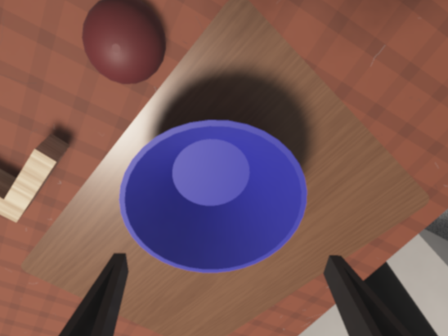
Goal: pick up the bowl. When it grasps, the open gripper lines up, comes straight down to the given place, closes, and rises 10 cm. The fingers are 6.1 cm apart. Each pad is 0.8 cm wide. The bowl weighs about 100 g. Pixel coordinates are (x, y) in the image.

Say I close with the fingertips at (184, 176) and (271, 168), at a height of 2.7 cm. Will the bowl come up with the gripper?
No
